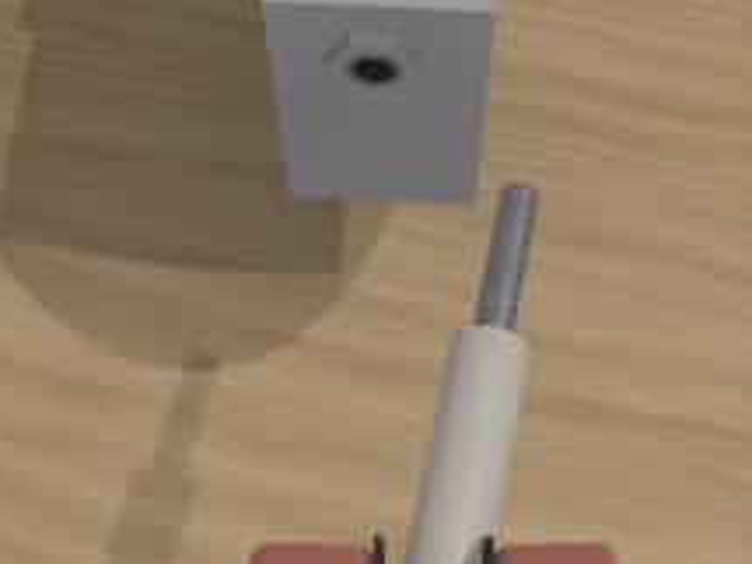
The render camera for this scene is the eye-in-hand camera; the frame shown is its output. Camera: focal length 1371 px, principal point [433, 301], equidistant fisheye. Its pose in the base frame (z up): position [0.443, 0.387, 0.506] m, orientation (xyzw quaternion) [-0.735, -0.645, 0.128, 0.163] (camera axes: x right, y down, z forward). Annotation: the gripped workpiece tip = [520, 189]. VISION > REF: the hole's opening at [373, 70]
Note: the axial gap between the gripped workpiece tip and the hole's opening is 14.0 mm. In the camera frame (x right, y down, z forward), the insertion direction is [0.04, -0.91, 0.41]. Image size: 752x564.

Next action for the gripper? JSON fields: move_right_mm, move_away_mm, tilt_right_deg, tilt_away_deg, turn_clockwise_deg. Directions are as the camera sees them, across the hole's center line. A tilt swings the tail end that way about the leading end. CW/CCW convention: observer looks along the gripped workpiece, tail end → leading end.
{"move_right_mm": -16.0, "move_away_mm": 0.3, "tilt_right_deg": 9, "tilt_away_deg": 4, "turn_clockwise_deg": 0}

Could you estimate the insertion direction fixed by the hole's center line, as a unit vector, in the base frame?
[-0.98, 0.18, 0.00]

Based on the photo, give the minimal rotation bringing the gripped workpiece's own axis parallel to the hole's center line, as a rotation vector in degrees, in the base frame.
[1, 4, 9]
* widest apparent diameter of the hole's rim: 44 px
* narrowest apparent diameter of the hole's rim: 24 px
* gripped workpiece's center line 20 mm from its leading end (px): [486, 362]
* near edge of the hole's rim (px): [373, 58]
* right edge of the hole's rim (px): [395, 71]
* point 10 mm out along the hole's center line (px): [367, 150]
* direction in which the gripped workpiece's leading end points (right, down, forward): [0.19, -0.87, 0.46]
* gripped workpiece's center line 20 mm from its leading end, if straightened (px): [517, 372]
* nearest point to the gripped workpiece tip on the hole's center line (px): [365, 183]
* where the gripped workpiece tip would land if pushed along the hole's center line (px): [522, 76]
